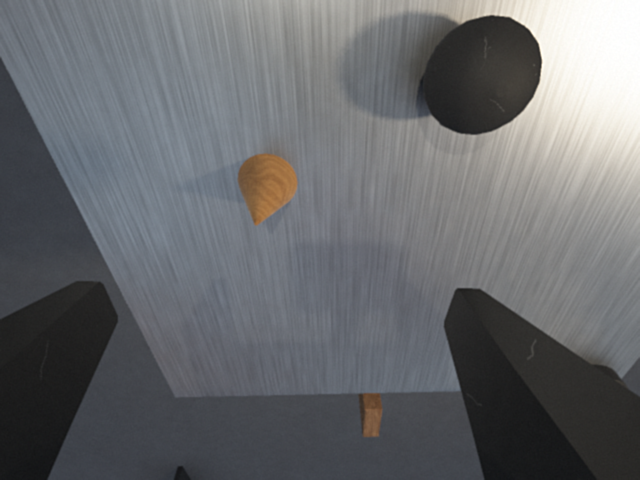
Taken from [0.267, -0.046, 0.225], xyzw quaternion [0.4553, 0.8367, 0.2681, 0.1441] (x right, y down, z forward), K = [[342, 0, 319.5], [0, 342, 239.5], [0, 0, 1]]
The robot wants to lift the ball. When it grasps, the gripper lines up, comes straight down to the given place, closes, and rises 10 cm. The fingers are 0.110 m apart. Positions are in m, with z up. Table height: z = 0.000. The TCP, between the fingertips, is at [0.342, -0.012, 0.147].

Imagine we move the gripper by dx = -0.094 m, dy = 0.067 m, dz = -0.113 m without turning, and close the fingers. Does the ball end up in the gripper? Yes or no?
Yes

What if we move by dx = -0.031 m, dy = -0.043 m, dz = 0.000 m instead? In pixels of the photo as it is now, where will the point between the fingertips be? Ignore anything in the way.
[189, 161]

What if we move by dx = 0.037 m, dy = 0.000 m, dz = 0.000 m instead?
[234, 360]
